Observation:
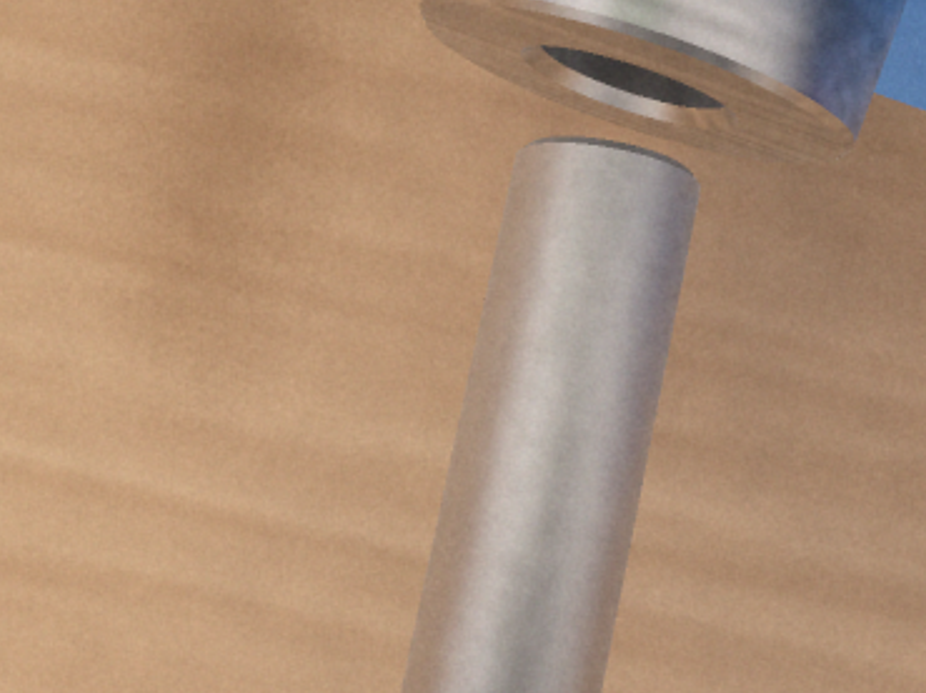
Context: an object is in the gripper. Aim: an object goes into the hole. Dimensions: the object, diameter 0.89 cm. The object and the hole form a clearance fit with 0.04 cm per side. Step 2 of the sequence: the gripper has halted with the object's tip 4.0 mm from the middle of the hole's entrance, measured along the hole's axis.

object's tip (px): [608, 163]
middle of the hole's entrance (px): [627, 88]
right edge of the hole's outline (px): [721, 119]
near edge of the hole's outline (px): [634, 68]
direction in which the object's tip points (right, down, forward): [0.22, -0.97, 0.12]
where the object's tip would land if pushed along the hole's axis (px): [637, 83]
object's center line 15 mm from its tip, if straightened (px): [503, 458]
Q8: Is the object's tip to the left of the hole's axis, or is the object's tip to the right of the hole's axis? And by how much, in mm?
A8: 0 mm
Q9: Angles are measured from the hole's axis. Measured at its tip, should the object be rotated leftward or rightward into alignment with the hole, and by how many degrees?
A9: Rightward, 8°
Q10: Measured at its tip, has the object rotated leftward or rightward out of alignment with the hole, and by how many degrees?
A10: Leftward, 8°
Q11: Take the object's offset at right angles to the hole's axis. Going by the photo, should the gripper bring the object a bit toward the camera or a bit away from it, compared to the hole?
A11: A bit away from the camera, 2 mm.
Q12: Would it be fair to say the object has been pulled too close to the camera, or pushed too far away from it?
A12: pulled
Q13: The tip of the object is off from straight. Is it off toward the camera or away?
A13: away
